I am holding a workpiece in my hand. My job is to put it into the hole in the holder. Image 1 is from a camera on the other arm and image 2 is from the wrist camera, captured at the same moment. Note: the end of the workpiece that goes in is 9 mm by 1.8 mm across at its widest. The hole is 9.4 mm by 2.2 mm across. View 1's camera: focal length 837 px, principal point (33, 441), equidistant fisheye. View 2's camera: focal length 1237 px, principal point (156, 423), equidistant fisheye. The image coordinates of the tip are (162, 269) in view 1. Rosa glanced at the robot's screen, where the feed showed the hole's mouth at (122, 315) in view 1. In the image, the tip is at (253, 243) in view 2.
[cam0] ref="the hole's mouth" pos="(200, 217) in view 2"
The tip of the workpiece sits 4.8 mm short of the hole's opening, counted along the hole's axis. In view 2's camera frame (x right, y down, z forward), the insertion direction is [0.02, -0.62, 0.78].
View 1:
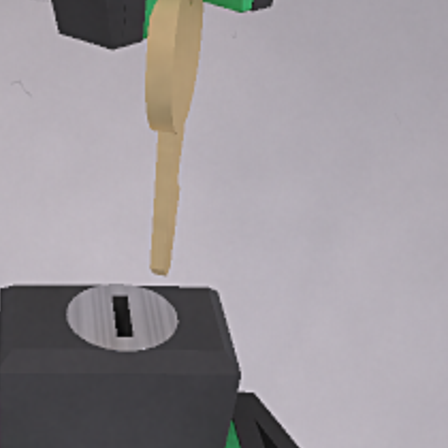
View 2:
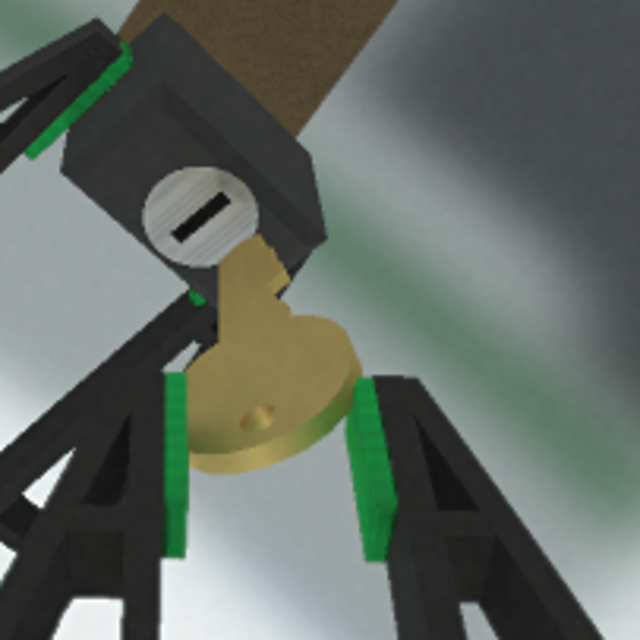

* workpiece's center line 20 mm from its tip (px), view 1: (171, 135)
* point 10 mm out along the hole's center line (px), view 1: (127, 253)
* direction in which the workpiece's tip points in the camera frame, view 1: [0.03, 0.70, 0.71]
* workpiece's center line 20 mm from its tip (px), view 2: (258, 328)
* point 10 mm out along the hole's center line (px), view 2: (201, 256)
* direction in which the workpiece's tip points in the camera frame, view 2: [0.04, -0.61, 0.80]
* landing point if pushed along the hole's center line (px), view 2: (251, 225)
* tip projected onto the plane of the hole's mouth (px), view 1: (158, 298)
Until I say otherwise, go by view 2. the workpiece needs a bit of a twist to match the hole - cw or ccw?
ccw
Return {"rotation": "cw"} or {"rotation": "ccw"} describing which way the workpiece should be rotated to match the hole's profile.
{"rotation": "ccw"}
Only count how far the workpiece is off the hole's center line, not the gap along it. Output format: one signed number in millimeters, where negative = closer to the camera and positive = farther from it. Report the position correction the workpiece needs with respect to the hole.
-1.6
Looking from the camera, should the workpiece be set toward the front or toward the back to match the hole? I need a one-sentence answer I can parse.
It should be set toward the front.
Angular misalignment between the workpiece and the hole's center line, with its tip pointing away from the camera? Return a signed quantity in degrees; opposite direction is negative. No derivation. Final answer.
1.2
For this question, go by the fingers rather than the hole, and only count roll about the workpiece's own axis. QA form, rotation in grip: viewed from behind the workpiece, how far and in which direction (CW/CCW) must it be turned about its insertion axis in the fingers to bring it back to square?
26.8° CW
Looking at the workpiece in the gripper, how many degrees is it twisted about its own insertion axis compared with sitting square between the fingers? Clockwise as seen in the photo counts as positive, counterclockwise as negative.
-26.8°
